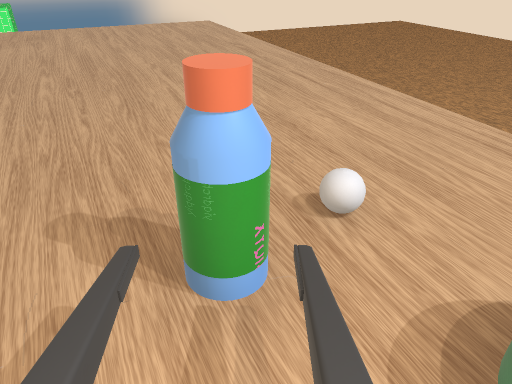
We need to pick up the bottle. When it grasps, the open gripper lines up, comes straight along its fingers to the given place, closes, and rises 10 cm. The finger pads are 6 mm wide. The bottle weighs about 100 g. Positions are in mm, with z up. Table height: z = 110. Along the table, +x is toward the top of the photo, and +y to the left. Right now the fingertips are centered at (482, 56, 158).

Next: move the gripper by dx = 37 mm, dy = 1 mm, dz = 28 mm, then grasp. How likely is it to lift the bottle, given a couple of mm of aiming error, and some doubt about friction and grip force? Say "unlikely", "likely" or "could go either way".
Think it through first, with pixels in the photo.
Open fingertips: (149, 145) and (288, 145)
Their height above the table: 76 mm
Way in: clear.
The fingers overlap it by 17 mm from their tips.
Width at the pads: 42 mm
Once gripped, the pads press on it about 15° from head-on.
Weight: about 100 g
Center of mass: (223, 194)
The pads can hold that.
Answer: likely

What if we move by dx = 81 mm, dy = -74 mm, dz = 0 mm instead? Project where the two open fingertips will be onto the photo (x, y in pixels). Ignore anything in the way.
(306, 158) and (412, 158)

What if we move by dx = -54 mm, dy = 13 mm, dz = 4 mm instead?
(34, 368) and (261, 366)

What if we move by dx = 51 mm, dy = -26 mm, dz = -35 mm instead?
(220, 241) and (329, 241)
